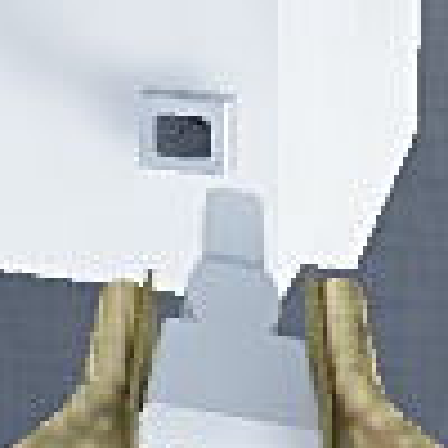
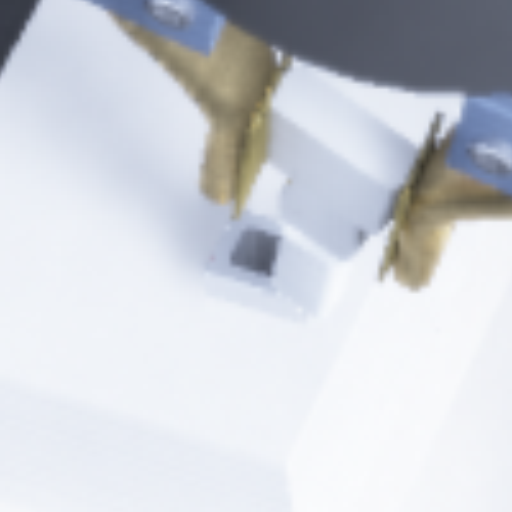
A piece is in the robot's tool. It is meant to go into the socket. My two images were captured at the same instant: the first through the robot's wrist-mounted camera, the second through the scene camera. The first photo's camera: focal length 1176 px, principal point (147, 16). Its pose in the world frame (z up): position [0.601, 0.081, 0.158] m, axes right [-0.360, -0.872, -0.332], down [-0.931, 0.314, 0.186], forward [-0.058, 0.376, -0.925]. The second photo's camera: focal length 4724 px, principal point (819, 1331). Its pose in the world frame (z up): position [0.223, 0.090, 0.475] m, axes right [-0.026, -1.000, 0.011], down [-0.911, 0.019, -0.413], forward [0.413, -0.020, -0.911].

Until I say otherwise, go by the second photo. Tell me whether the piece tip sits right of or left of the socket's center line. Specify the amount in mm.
4 mm right
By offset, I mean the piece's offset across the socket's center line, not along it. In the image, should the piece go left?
Yes
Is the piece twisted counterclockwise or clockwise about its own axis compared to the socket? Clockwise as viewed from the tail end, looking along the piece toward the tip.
Clockwise
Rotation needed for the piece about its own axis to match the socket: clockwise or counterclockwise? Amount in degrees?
12° counterclockwise
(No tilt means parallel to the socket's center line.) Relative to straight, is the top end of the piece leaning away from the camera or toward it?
It leans 15 degrees toward the camera.
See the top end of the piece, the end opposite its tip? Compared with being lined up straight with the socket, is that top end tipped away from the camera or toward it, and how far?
Toward the camera, 15 degrees.
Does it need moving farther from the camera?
Yes.
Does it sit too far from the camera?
No.
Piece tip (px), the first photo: (232, 200)
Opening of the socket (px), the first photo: (182, 137)
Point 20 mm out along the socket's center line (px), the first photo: (130, 184)
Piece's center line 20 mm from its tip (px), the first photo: (231, 286)
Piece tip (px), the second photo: (305, 294)
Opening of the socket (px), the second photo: (267, 253)
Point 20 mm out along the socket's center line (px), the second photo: (250, 146)
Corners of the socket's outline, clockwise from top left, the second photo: (246, 225), (308, 244), (289, 282), (226, 263)
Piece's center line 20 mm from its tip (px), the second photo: (322, 225)
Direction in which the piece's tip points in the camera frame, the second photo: [-0.20, 0.18, 0.96]
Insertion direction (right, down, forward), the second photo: [-0.01, 0.41, 0.91]
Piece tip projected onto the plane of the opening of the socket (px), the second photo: (309, 316)
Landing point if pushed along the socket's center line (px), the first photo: (240, 190)
